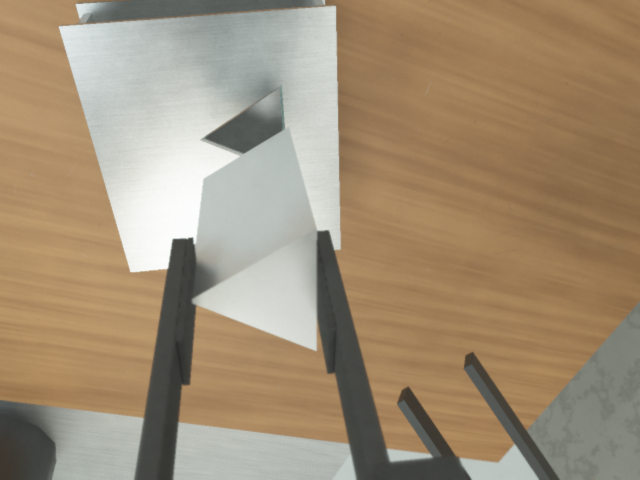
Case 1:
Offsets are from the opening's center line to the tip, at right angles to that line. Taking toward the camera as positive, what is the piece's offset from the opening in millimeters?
-3 mm
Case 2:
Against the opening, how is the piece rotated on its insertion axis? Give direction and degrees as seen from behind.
Clockwise 4°
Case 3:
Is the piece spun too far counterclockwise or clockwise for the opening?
Clockwise
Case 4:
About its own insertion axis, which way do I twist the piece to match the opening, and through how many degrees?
Counterclockwise, through 4 degrees.
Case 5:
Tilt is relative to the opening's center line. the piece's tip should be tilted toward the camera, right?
yes
